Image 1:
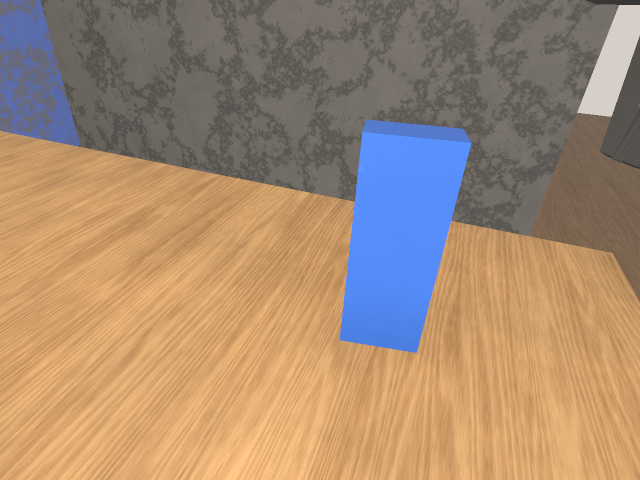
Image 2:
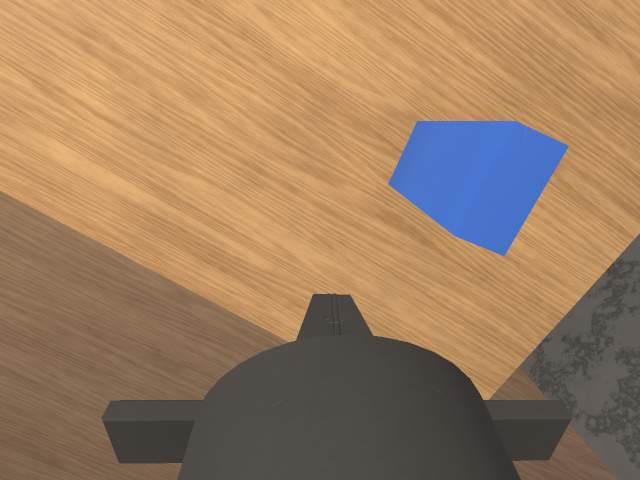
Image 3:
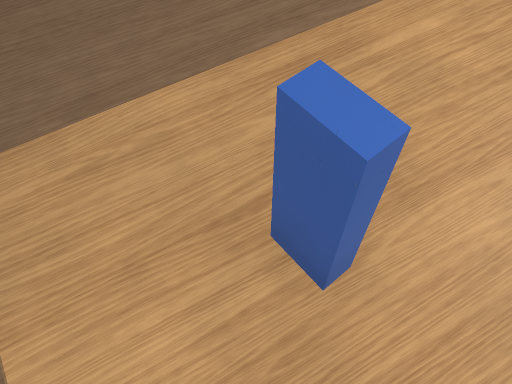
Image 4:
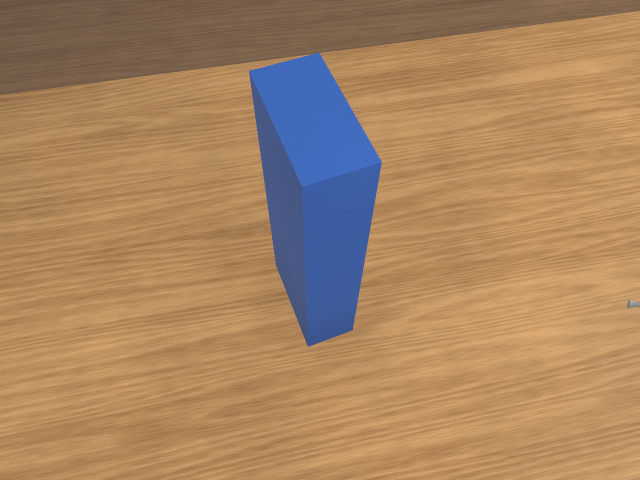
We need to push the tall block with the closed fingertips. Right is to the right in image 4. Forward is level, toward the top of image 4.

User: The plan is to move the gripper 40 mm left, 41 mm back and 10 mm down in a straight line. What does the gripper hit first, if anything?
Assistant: Nothing
